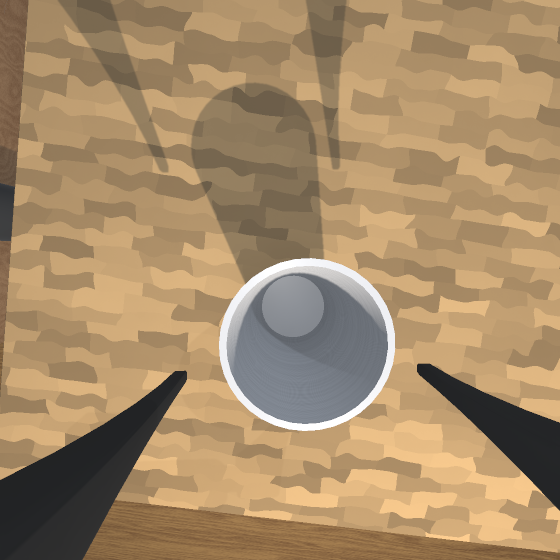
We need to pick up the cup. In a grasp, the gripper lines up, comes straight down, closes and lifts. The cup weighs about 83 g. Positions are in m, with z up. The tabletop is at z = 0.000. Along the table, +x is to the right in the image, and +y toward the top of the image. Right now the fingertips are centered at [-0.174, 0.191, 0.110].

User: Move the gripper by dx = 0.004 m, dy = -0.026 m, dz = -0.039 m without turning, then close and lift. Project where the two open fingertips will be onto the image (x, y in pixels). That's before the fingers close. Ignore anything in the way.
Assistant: [213, 390] and [392, 385]

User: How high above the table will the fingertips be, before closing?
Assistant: 0.072 m

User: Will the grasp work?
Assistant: No.

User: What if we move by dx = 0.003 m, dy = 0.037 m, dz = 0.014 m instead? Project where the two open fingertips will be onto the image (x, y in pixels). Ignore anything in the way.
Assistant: [181, 301] and [442, 295]

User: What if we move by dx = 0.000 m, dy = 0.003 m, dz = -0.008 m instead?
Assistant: [191, 363] and [409, 356]

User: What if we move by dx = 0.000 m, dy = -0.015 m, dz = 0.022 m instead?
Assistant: [171, 433] and [441, 424]
